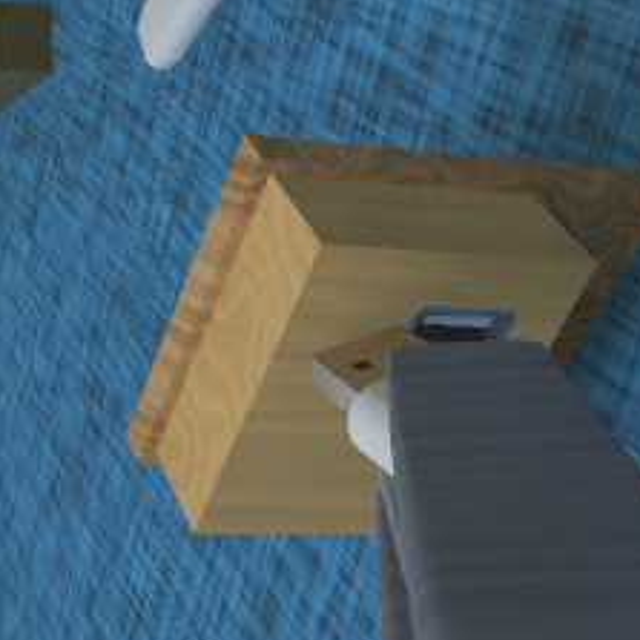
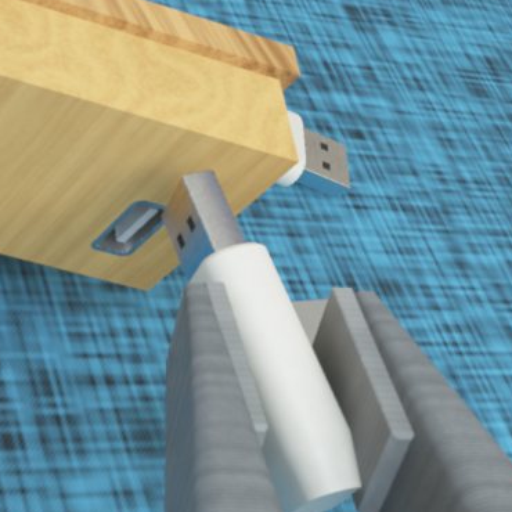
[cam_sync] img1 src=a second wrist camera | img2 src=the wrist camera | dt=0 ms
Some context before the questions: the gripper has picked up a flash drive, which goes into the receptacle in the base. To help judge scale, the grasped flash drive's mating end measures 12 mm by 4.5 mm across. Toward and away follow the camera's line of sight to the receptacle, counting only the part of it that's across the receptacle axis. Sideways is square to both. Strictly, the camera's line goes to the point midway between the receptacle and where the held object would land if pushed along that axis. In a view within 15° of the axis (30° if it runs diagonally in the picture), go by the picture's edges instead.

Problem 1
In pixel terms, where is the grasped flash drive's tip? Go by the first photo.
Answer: (356, 355)
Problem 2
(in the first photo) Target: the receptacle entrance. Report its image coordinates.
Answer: (458, 331)
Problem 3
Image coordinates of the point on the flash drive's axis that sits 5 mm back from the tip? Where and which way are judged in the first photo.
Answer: (380, 373)
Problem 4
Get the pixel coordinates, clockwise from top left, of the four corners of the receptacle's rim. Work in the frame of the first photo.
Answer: (422, 312), (510, 317), (492, 349), (405, 345)
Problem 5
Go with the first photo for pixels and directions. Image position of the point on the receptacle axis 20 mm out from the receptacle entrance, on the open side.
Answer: (550, 447)
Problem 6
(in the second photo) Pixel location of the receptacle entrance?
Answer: (132, 229)
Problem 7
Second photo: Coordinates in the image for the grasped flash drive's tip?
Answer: (185, 192)
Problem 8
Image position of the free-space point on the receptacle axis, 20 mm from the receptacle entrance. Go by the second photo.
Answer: (147, 351)
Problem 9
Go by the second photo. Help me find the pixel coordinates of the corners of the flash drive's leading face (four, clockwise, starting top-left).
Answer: (181, 174), (213, 167), (190, 209), (159, 215)
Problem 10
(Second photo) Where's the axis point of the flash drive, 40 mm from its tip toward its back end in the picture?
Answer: (313, 486)
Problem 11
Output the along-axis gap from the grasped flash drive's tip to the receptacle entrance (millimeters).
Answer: 4 mm
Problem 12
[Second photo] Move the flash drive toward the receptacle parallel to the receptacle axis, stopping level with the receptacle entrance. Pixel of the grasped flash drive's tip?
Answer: (182, 170)
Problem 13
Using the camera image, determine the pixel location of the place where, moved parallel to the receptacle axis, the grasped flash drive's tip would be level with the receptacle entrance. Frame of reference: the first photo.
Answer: (342, 335)
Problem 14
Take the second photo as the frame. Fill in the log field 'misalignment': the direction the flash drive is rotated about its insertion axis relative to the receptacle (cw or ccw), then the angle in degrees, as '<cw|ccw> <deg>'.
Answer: ccw 20
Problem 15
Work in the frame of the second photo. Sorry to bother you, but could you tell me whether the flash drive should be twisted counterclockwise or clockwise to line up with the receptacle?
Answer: Clockwise
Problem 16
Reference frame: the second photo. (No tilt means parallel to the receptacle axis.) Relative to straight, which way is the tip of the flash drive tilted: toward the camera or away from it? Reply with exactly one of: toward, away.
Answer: toward
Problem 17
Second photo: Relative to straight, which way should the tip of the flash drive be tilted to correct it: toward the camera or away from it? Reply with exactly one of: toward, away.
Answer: away
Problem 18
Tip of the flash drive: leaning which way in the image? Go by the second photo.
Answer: Left
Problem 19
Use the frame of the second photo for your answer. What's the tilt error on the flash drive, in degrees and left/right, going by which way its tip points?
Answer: 13° left
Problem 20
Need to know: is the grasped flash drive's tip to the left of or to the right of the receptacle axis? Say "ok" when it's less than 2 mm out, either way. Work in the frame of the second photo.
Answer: Right
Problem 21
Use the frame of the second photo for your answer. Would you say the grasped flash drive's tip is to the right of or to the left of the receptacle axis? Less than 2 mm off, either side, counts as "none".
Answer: Right
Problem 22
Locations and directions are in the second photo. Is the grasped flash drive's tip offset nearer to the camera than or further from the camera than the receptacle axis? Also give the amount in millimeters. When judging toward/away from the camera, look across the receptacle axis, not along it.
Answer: Nearer, 13 mm
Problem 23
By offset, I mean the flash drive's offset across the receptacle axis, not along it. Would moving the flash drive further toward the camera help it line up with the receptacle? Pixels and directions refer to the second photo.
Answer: No
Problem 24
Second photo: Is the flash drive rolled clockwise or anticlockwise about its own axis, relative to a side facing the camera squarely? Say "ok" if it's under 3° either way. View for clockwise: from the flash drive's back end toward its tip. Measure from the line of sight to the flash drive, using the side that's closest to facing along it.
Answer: Clockwise
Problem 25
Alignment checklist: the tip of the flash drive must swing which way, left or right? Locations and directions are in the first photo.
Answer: right
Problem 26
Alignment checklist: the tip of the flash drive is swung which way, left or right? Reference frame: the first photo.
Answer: left
